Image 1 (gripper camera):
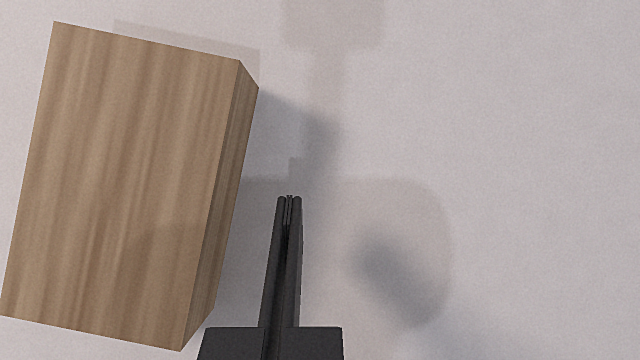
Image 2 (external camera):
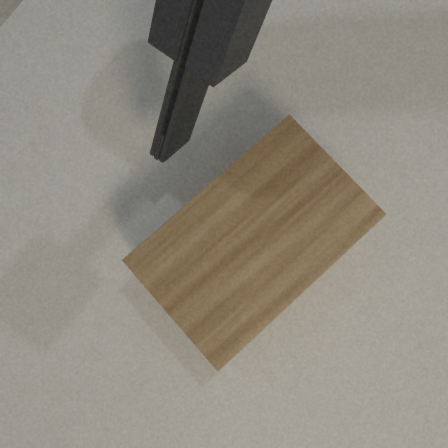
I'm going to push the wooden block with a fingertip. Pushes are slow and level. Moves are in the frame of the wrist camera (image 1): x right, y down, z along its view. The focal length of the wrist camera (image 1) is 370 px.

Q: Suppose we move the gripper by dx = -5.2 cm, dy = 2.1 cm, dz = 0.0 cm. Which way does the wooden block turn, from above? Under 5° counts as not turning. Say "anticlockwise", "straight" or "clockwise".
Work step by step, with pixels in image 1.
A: The push goes from (291, 220) to (147, 277).
In image 1, it goes mostly left.
The center of mass is at (145, 185). Projected to the push's height, it's at (129, 187).
The push's line passes below the center of mass.
Pushing left, below the center of mass, turns it clockwise.
Answer: clockwise

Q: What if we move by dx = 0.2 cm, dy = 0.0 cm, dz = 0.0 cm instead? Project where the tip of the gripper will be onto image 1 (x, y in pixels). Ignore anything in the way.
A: (295, 220)

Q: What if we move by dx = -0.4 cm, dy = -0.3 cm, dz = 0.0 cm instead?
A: (280, 212)

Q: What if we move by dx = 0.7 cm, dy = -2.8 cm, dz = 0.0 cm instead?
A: (309, 144)
